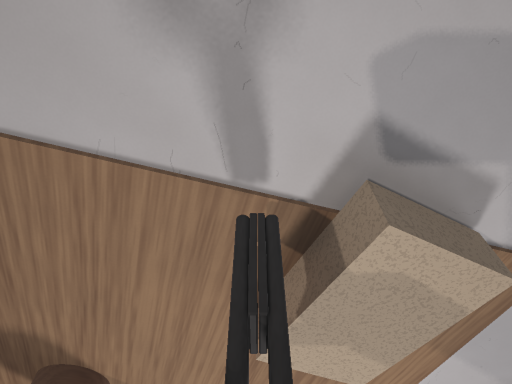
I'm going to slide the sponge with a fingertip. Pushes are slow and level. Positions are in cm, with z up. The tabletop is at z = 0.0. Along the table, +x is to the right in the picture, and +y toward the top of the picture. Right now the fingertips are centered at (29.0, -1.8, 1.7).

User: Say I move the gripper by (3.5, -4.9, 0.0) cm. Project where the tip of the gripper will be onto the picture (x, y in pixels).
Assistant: (333, 313)

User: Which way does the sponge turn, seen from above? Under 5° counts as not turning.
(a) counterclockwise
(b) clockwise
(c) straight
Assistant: a
